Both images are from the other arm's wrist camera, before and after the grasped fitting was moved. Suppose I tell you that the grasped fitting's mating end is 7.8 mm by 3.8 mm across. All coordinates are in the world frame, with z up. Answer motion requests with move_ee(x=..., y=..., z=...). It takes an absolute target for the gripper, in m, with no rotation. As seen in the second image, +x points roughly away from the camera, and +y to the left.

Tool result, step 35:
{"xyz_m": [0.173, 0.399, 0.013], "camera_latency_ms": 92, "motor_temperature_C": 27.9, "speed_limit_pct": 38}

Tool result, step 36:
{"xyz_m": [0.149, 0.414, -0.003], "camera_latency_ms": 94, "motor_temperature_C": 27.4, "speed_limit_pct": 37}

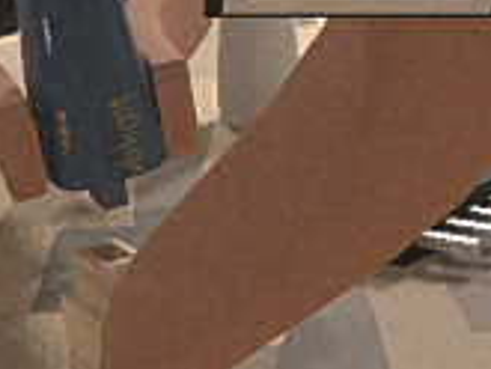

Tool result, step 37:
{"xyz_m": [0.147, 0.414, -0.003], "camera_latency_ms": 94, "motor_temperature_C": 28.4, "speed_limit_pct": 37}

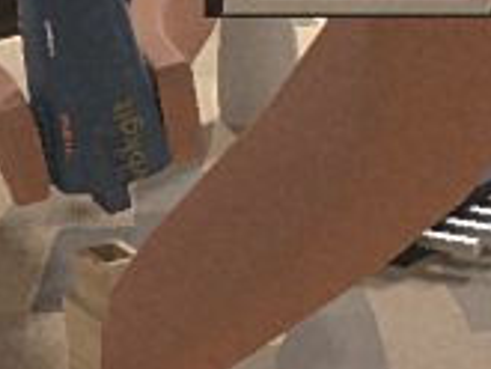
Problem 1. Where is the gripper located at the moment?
[0.147, 0.414, -0.003]
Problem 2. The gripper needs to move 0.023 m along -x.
move_ee(x=0.124, y=0.414, z=-0.003)
